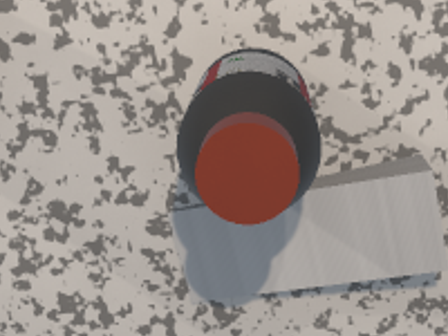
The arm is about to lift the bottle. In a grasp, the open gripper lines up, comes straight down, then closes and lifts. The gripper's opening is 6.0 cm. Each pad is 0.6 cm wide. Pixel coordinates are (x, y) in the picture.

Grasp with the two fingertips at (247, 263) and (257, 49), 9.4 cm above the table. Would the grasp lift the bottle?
Yes.
